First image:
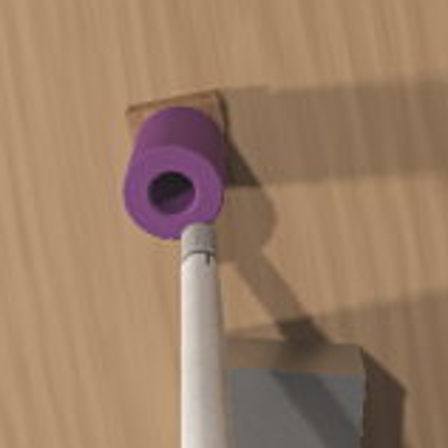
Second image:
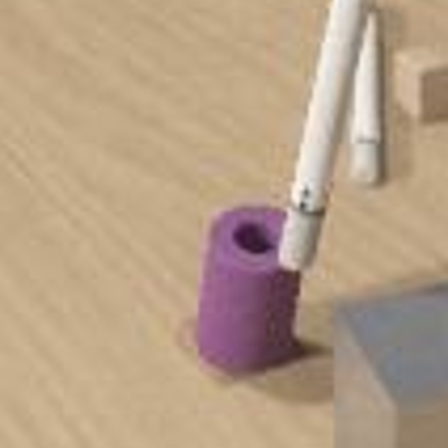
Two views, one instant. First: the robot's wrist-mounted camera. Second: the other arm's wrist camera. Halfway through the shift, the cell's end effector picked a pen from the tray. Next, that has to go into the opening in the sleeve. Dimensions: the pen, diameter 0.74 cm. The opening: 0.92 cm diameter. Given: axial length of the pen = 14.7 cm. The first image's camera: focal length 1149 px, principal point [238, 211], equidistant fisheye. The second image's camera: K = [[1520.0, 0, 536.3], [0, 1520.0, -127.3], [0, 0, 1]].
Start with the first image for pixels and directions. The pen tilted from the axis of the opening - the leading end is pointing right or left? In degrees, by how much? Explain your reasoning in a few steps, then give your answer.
Leading end at [199, 238]
50 mm back along its center line: [203, 351]
If it were straight, that would be at [187, 355]
The difference has a component of 15.4 px right
At about 6.1 px/mm, that's 15.4 / 6.1 = 2.5 mm
Its rear end leans asin(2.5 / 50) = 3° that way, so its leading end points left
Answer: 3° left
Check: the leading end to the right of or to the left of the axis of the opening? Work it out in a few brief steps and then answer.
Leading end at [199, 238], opening at [173, 194]
Gap along the axis ≈ 0.3 mm
Pushed straight in, it lands at [199, 237]
Its miss has a component of 31.5 px right
Scale that way ≈ 4.94 px/mm
Offset = 31.5 / 4.94 = 6.4 mm
Answer: Right
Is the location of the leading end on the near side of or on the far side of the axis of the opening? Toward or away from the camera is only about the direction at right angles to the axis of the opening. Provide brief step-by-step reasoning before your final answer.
The first image: leading end at [199, 238], opening at [173, 194]
The second image: leading end at [296, 262], opening at [258, 236]
Let g be the gap along the axis, d the offset away from the first image's camera, and s the offset to the right in the first image
s ≈ 6.4 mm
In the first image it looks 8.0 mm out along the axis: 0.36 g + 0.93 d - 0.04 s = 8.0
In the second image it looks -4.3 mm out along the axis: 0.75 g - 0.64 d + 0.16 s = -4.3
Solving: g = 0.4 mm, d = 8.7 mm
Answer: Far side
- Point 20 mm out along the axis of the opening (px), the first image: [166, 232]
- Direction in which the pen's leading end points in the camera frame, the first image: [-0.05, -0.35, 0.93]
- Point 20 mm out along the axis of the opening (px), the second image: [269, 160]
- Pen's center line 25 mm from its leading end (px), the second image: [317, 164]
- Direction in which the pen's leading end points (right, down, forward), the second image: [-0.23, 0.88, 0.41]
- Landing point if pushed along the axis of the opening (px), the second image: [295, 263]
